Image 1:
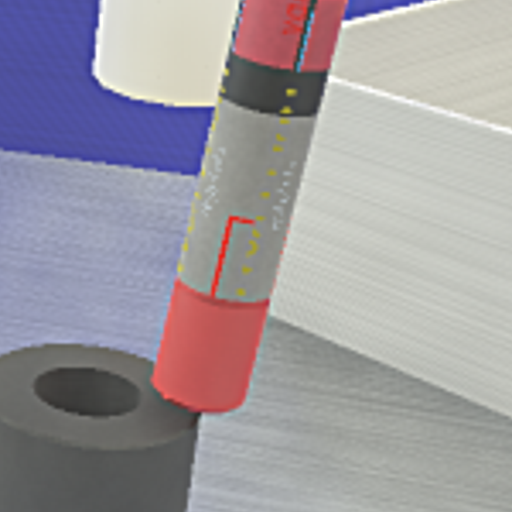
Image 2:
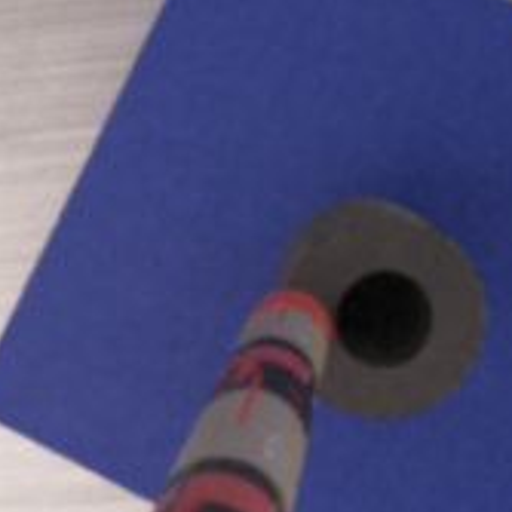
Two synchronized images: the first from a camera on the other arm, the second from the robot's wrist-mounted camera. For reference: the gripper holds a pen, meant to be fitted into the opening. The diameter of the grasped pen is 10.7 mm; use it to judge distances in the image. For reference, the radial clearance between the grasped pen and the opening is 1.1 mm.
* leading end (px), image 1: (196, 396)
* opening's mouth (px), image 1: (87, 391)
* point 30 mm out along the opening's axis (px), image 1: (114, 154)
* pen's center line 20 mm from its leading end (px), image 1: (235, 238)
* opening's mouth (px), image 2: (383, 319)
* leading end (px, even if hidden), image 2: (288, 329)
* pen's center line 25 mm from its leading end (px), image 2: (276, 366)
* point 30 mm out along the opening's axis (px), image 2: (403, 350)
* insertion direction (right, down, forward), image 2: [0.05, -0.27, 0.96]
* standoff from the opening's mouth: 1.9 mm
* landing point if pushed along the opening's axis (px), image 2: (288, 328)
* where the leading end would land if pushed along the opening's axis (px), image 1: (194, 410)
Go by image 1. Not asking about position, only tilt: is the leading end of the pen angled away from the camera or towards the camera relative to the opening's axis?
towards
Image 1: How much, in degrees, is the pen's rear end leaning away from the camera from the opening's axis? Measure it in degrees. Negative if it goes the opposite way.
1.8
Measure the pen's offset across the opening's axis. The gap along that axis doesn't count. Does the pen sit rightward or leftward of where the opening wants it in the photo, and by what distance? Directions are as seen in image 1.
Rightward, 12.5 mm
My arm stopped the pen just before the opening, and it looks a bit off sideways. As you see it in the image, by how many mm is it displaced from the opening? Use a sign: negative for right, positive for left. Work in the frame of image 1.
-12.5 mm
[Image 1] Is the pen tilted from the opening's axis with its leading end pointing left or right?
left
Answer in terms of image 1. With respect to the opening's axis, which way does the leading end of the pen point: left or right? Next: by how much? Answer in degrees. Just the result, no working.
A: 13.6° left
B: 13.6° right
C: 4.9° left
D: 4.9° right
C
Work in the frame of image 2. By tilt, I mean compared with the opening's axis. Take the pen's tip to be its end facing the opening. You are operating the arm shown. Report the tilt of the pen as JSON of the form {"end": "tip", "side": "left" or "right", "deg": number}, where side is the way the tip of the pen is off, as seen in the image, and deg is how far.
{"end": "tip", "side": "right", "deg": 4.5}
